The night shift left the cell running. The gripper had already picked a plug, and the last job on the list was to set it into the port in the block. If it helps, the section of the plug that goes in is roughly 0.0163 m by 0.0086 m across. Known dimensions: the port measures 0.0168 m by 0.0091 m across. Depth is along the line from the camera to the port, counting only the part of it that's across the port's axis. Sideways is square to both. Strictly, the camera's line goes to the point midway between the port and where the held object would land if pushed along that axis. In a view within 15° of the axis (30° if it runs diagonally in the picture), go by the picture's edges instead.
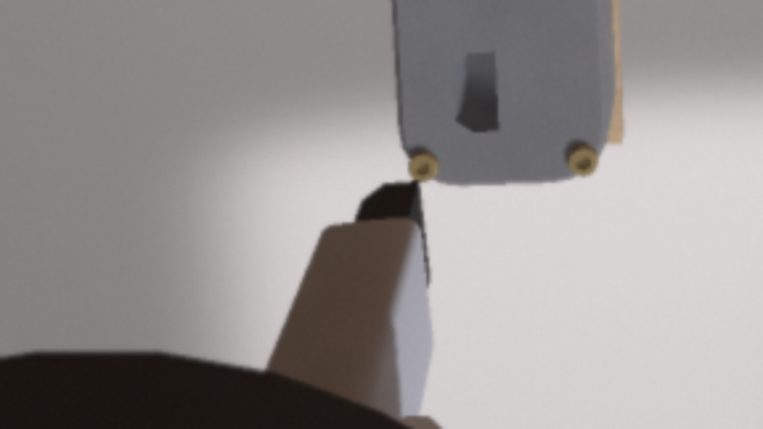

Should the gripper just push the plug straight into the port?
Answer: No. Tilt the plug's rear end 9° to the left and 6° toward the viewer, pivoting on its tip. Shift the plug 2 mm away from the viewer. Then push it straight in.
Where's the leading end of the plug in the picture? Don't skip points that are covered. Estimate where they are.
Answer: [395, 231]
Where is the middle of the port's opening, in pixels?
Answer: [475, 92]
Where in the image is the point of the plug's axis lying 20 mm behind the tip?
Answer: [366, 329]
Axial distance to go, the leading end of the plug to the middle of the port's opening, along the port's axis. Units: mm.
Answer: 63 mm
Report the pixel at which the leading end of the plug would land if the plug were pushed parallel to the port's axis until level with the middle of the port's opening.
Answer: [480, 87]
